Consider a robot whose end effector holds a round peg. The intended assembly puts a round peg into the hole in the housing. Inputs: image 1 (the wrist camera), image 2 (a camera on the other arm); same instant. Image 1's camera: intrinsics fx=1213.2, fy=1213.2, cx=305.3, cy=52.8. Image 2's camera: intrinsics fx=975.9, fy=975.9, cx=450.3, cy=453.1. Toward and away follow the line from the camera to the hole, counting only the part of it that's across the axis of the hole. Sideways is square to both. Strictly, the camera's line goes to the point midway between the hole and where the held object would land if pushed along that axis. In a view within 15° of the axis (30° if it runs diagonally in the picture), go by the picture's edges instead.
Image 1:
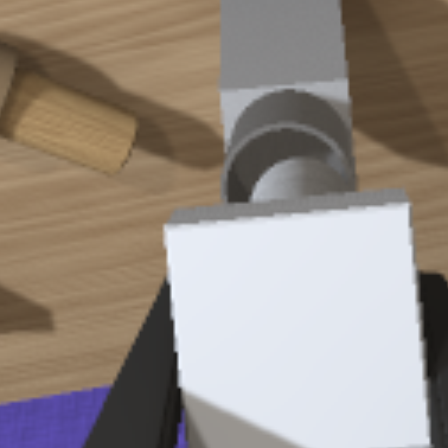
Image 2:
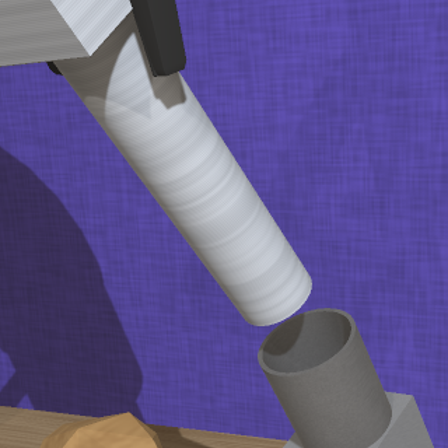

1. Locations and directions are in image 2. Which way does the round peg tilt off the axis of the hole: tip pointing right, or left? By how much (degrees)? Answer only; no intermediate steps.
right, 7°

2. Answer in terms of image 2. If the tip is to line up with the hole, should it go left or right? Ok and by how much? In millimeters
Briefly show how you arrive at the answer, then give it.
Tip at [276, 296], hole at [306, 341]
Gap along the axis ≈ 15.1 mm
Pushed straight in, it lands at [297, 339]
Its miss has a component of 7.5 px left
Scale that way ≈ 3.58 px/mm
Offset = 7.5 / 3.58 = 2.1 mm
=> right, 2.1 mm

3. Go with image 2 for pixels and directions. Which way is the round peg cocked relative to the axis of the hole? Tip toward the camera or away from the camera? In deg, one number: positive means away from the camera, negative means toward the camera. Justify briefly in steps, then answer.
If it were straight, the round peg would be seen about 60° from end-on
It's seen about 55° from end-on
Its back end leans 60 - 55 = 5° toward the camera, so its tip points away from the camera
=> +5

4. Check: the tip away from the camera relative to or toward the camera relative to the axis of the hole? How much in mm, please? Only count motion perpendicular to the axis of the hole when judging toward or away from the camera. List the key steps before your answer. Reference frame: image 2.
Image 2: tip at [276, 296], hole at [306, 341]
Image 1: tip at [301, 209], hole at [286, 187]
Let g be the gap along the axis, d the offset away from image 2's camera, and s the offset to the right in image 2
s ≈ -2.1 mm
In image 2 it looks 14.1 mm out along the axis: 0.84 g + 0.54 d = 14.1
In image 1 it looks 3.4 mm across the axis (right is positive): 0.85 d - 0.53 s = 3.4
Solving: g = 15.1 mm, d = 2.7 mm
=> away, 2.7 mm
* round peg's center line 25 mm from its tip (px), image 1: [301, 231]
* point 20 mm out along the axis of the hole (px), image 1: [284, 217]
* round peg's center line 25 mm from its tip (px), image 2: [229, 227]
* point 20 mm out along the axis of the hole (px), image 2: [278, 283]
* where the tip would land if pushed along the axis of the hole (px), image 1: [302, 187]

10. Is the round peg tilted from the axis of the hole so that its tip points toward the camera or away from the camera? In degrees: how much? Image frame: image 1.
away, 9°

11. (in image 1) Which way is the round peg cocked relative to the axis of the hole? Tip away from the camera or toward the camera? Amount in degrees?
away, 9°
